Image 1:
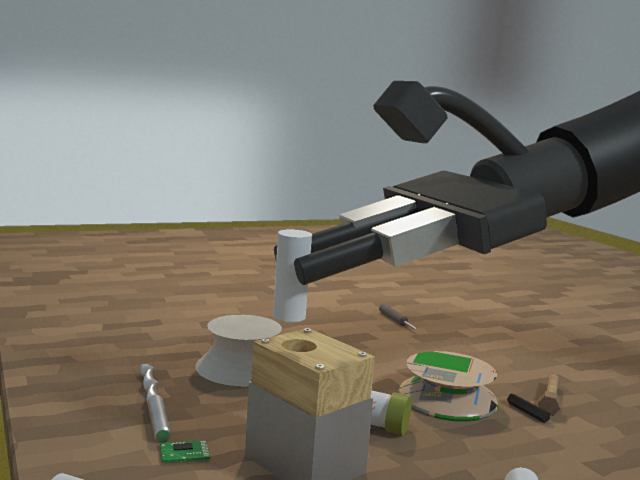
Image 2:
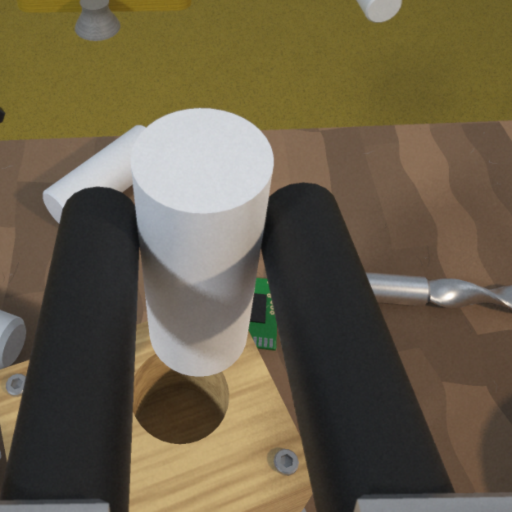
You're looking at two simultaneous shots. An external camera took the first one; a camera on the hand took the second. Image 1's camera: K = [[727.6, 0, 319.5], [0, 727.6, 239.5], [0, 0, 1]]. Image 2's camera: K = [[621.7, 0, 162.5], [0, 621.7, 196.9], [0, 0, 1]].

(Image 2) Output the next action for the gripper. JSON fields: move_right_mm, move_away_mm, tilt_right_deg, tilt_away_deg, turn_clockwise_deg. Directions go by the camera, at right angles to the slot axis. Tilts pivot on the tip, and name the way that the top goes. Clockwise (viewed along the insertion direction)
{"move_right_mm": -3.8, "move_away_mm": -6.6, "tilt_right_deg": 1, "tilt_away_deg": 0, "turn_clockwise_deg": 0}
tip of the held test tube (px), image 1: (289, 317)
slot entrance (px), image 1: (299, 345)
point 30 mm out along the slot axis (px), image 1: (302, 300)
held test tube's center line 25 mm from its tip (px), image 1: (291, 279)
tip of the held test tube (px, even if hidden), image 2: (198, 332)
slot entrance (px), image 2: (179, 393)
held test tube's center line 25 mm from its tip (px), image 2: (199, 268)
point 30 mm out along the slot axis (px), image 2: (179, 332)
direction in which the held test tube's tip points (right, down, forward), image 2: [0.03, 0.63, 0.77]
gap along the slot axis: 17.6 mm
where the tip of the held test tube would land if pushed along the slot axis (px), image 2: (196, 366)
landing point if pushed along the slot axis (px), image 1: (287, 344)
